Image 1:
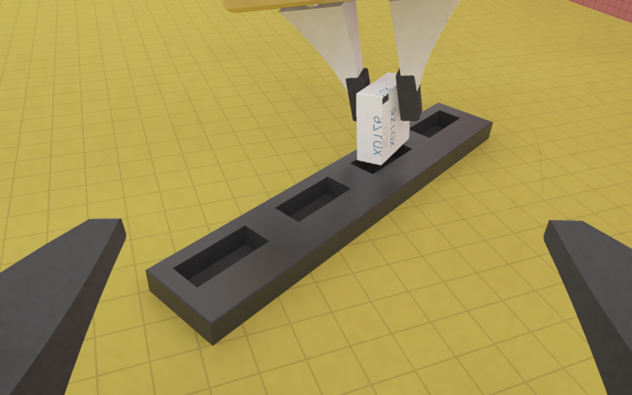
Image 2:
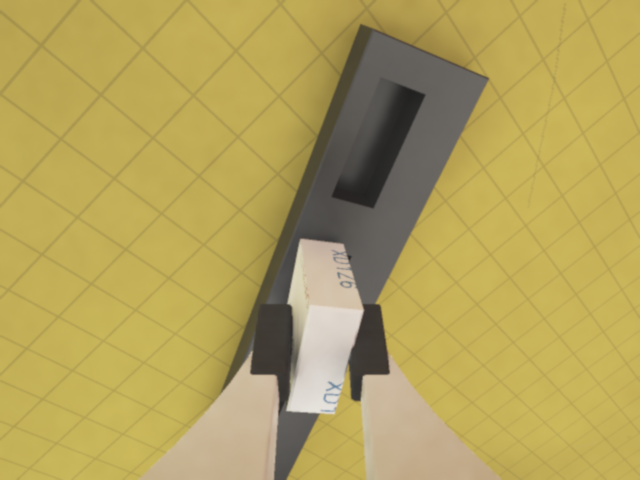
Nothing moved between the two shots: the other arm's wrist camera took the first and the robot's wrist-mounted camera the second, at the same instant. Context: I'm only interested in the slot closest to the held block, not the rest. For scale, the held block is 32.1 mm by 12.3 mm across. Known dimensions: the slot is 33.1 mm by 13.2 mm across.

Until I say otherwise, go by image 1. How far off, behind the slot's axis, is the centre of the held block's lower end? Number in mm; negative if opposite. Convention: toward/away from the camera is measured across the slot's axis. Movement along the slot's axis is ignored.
+4
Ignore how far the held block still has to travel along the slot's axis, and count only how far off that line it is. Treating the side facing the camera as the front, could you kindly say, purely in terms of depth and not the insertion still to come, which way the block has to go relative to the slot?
Toward the front
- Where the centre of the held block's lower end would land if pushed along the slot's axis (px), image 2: (310, 286)
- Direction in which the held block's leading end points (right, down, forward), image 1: [0.05, 0.86, 0.51]
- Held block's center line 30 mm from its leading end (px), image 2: (322, 356)
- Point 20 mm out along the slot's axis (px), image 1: (387, 117)
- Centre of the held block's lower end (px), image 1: (383, 149)
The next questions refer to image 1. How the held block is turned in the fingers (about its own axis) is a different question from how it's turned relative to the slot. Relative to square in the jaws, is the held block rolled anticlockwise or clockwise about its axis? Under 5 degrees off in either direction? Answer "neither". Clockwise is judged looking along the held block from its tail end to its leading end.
Clockwise
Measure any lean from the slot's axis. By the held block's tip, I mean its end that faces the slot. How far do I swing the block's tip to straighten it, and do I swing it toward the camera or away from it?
4°, away from the camera
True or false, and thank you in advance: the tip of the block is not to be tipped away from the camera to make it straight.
False
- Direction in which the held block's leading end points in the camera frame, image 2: [-0.10, -0.46, 0.88]
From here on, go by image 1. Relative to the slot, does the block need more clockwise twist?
Yes.
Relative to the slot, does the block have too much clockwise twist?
No.
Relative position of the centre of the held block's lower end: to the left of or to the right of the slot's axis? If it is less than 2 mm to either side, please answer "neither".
neither
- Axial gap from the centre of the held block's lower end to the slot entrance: 1 mm
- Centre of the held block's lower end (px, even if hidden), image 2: (311, 288)
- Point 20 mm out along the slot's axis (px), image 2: (327, 341)
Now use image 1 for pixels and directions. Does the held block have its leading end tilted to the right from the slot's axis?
Yes
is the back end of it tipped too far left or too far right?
left
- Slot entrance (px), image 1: (382, 155)
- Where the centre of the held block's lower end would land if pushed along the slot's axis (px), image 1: (383, 151)
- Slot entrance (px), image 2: (311, 297)
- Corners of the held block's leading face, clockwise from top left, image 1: (358, 160), (386, 135), (407, 139), (380, 165)
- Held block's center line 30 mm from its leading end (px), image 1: (384, 89)
